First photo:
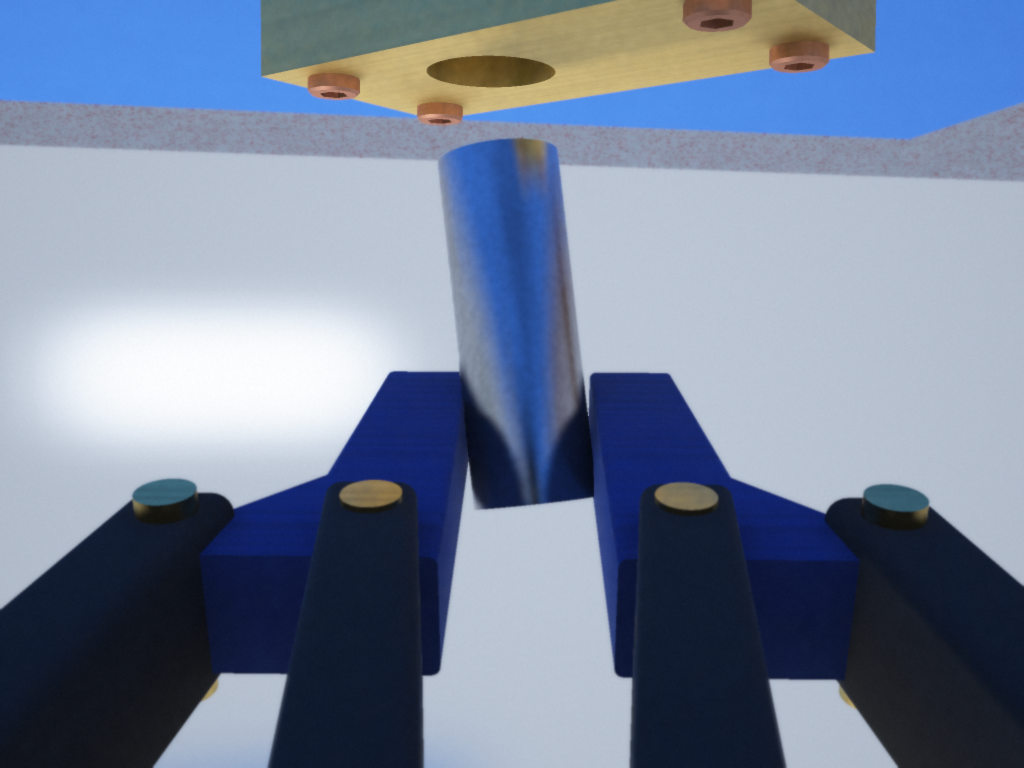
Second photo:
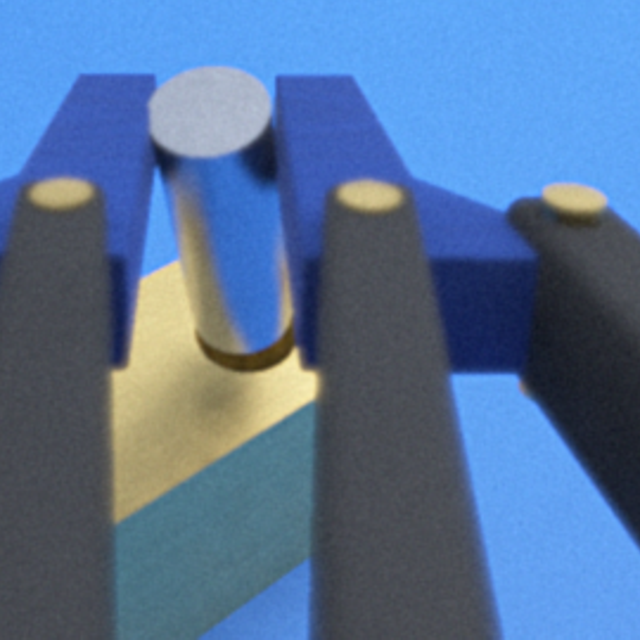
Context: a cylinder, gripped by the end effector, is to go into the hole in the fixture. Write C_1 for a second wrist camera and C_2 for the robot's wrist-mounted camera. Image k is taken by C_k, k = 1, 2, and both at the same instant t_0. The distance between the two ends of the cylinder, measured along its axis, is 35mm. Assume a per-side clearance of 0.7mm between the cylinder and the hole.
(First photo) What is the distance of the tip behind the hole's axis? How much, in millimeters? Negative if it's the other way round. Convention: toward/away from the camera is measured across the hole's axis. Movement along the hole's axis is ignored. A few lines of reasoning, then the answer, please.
The first photo: tip at (497, 158), hole at (491, 72)
The second photo: tip at (241, 308), hole at (246, 330)
Let g be the gap along the axis, d the offset away from the first photo's camera, and s the offset to the right in the first photo
s ≈ 0.8 mm
In the first photo it looks 8.4 mm out along the axis: 0.97 g + 0.23 d = 8.4
In the second photo it looks 2.6 mm out along the axis: 0.64 g + 0.77 d - 0.01 s = 2.6
Solving: g = 9.8 mm, d = -4.7 mm
Answer: -4.7
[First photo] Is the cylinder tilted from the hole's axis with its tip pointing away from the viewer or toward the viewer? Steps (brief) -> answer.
If it were straight, the cylinder would be seen about 81° from end-on
It's seen about 73° from end-on
Its rear end leans 81 - 73 = 8° toward the viewer, so its tip points away from the viewer
Answer: Away
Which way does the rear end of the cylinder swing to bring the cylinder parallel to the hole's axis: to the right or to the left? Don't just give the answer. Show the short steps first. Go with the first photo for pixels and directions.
Tip at (497, 158)
30 mm back along its center line: (529, 451)
If it were straight, that would be at (496, 451)
The difference has a component of 32.8 px to the right
At about 9.85 px/mm, that's 32.8 / 9.85 = 3.3 mm
Its rear end leans asin(3.3 / 30) = 6° that way, so its tip points to the left
Answer: Left
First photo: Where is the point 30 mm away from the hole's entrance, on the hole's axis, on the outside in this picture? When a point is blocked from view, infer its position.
(489, 355)
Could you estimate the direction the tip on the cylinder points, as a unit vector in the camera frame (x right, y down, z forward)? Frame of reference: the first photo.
[-0.11, -0.99, 0.08]
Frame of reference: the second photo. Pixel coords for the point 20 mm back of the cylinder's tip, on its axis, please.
(224, 205)
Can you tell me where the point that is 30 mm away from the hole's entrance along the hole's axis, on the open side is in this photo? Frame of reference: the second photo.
(252, 158)
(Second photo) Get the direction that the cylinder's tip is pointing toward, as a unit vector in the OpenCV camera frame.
[0.12, 0.71, 0.70]
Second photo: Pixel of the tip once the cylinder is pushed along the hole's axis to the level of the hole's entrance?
(240, 359)
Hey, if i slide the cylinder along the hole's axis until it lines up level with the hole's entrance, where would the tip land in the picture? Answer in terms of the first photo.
(498, 61)
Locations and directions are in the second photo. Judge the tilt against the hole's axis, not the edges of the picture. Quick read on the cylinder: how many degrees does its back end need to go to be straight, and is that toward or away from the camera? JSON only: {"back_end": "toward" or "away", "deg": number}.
{"back_end": "away", "deg": 8}
